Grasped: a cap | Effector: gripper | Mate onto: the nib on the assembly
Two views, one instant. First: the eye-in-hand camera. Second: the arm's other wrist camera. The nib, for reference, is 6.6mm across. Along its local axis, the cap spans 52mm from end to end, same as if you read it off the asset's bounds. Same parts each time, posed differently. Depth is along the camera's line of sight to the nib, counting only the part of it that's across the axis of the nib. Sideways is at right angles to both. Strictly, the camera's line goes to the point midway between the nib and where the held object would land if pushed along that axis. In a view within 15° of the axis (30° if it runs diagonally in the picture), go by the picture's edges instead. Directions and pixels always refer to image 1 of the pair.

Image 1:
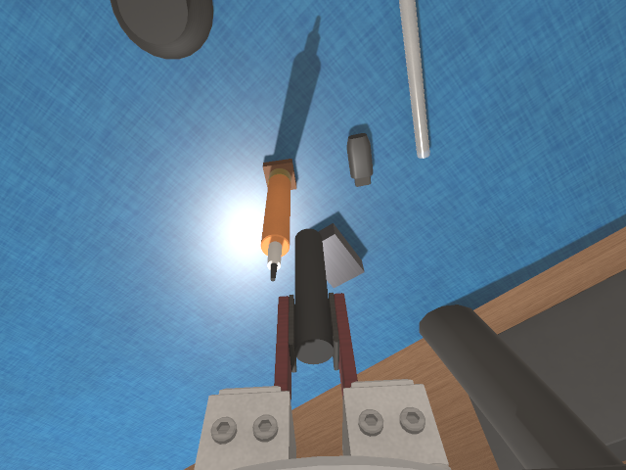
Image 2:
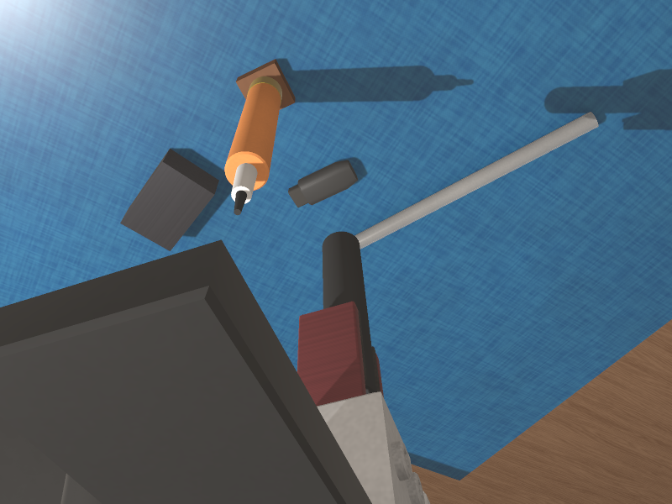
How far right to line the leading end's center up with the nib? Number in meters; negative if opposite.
-0.014
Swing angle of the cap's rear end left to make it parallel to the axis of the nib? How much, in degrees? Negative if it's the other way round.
0
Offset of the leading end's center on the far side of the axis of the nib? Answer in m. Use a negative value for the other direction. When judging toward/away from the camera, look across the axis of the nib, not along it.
-0.026
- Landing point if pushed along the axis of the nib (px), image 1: [307, 229]

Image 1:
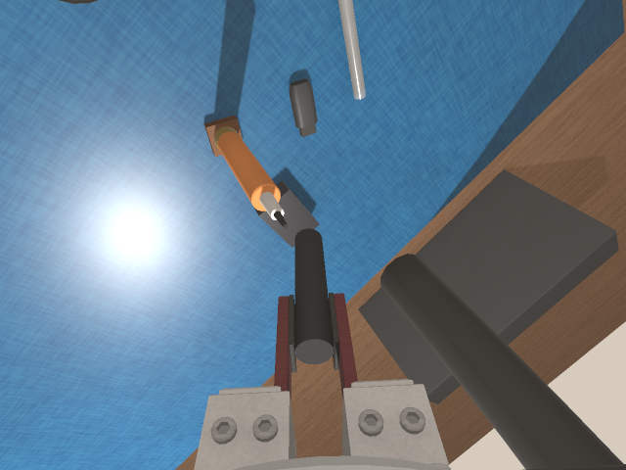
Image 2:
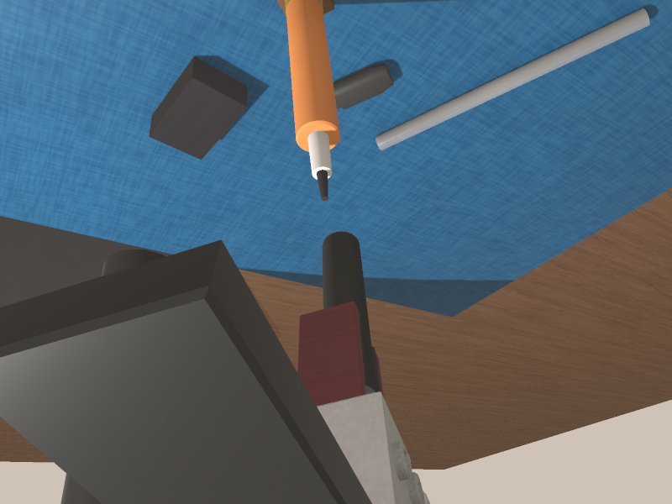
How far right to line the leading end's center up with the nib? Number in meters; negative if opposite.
-0.004
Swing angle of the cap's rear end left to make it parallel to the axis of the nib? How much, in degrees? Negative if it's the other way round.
-18
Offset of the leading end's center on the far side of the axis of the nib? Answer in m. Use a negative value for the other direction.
0.000
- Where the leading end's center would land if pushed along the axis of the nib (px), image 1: [293, 219]
